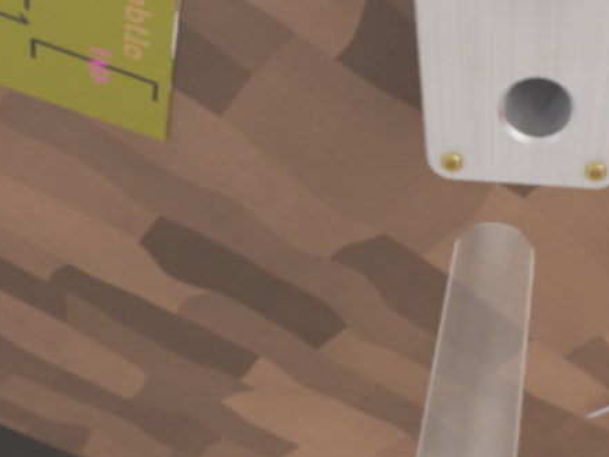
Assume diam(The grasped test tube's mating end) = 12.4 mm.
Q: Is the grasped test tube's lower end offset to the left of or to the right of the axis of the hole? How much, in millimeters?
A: 4 mm left

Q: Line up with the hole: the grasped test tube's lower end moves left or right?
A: right

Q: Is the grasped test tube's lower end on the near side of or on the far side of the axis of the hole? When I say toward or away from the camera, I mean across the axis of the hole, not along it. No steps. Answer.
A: near side

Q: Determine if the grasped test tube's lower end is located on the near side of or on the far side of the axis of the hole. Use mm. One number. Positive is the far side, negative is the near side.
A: -5

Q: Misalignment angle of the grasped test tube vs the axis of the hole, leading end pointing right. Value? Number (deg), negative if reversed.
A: 0
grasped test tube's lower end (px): [494, 249]
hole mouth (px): [537, 111]
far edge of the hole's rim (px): [533, 140]
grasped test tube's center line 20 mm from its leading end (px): [481, 349]
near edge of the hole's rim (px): [541, 81]
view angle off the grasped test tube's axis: 44°
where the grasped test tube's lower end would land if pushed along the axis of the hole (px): [518, 86]
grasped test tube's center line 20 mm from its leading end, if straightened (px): [480, 348]
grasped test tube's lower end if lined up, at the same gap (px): [519, 276]
